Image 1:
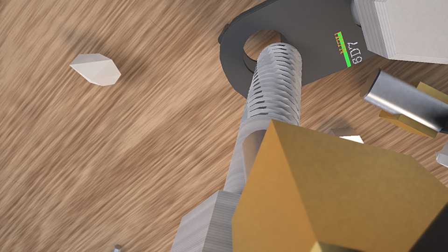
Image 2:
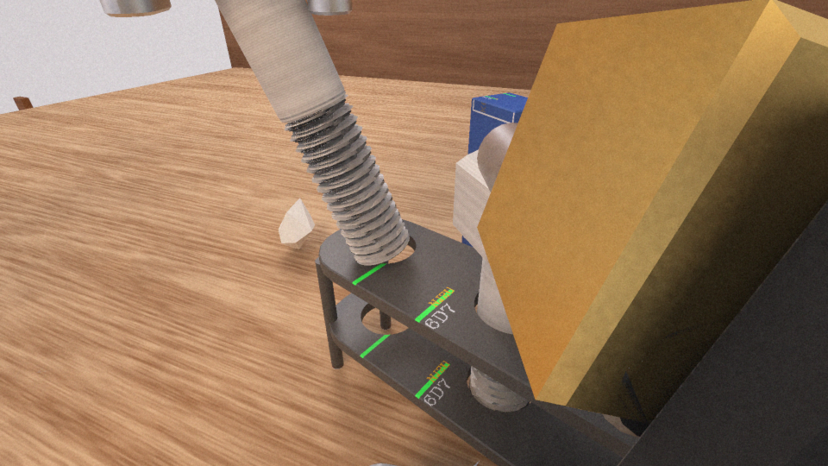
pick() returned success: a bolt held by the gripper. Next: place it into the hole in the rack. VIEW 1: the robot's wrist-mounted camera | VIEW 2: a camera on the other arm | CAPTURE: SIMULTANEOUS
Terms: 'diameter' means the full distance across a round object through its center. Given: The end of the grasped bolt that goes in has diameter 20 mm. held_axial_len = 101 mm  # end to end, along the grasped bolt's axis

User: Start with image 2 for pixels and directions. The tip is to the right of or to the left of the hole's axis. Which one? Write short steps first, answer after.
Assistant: Tip at (382, 247), hole at (385, 245)
Gap along the axis ≈ 3.3 mm
Pushed straight in, it lands at (383, 256)
Its miss has a component of 2.5 px to the left
Scale that way ≈ 2.95 px/mm
Offset = 2.5 / 2.95 = 0.8 mm
So: Left

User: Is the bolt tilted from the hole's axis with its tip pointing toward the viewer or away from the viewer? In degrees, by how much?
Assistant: 3° toward

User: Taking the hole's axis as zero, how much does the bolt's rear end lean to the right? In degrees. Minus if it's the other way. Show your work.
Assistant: Tip at (382, 247)
50 mm back along its center line: (310, 100)
If it were straight, that would be at (374, 88)
The difference has a component of 65.8 px to the left
At about 3.8 px/mm, that's 65.8 / 3.8 = 17.3 mm
Its rear end leans asin(17.3 / 50) = 20° that way, so its tip points to the right
So: -20

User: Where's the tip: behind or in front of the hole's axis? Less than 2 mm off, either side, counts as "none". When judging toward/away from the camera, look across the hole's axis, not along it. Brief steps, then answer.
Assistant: Tip at (382, 247), hole at (385, 245)
Gap along the axis ≈ 3.3 mm
Pushed straight in, it lands at (383, 256)
Its miss has a component of 10.5 px toward the viewer
Scale that way ≈ 1.63 px/mm
Offset = 10.5 / 1.63 = 6.4 mm
So: In front
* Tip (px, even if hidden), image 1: (279, 62)
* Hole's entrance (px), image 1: (266, 53)
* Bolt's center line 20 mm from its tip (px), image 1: (275, 87)
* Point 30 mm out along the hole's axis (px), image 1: (272, 69)
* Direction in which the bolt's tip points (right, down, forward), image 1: [0.22, -0.67, 0.71]
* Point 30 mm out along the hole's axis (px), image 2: (381, 163)
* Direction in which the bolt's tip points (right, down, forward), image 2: [0.35, 0.81, 0.47]
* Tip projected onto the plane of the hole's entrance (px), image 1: (278, 60)
